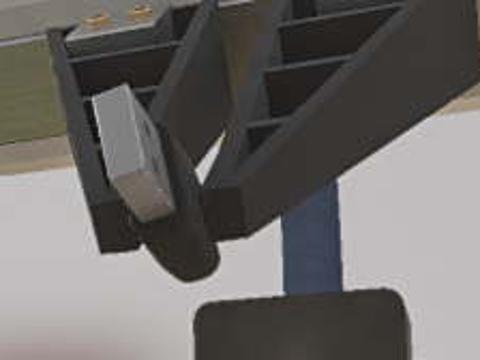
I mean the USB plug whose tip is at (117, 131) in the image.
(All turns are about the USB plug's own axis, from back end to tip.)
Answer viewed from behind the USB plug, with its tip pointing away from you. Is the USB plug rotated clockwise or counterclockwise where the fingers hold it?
Clockwise
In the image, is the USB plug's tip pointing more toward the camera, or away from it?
Toward
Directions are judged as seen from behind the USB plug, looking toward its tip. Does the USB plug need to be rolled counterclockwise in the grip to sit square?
Yes
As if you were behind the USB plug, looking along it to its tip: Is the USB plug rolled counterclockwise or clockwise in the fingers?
Clockwise
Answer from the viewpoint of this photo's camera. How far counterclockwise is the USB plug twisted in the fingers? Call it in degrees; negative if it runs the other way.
12
